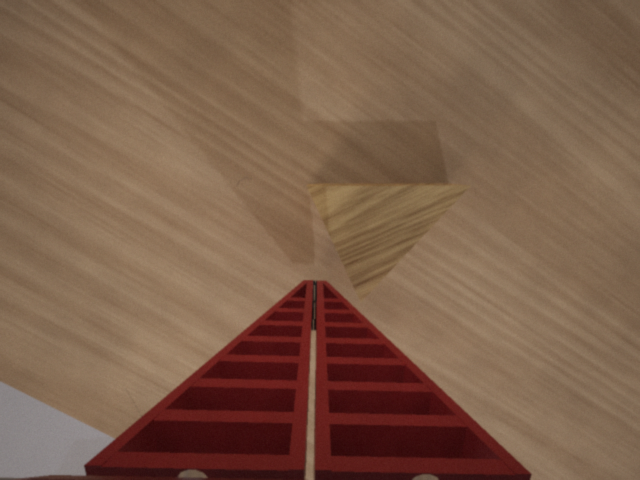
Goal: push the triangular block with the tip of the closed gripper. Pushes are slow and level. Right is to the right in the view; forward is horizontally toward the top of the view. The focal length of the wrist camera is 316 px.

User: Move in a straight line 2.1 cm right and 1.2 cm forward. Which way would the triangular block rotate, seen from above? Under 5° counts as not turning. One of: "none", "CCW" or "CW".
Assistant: CCW
